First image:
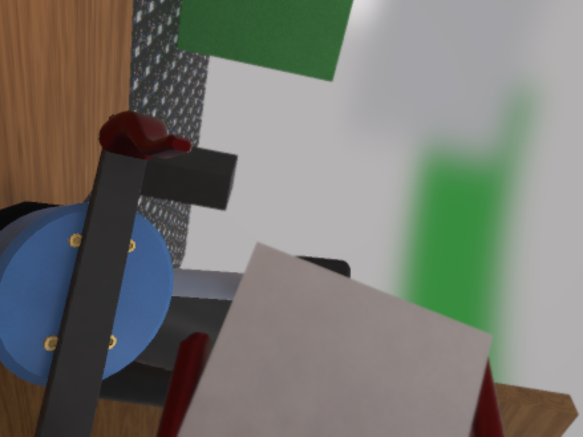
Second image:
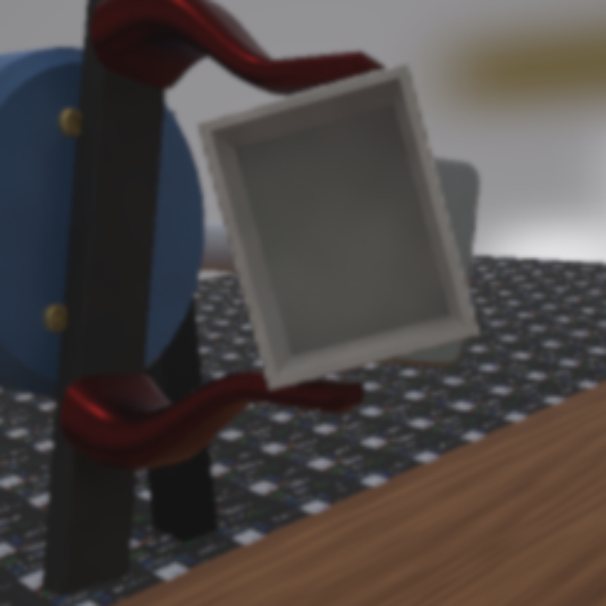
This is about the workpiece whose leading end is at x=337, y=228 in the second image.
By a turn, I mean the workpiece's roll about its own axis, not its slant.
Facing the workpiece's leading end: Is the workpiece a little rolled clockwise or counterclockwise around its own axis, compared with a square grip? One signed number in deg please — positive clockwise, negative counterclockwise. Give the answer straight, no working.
-19
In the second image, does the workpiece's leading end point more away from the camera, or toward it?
toward
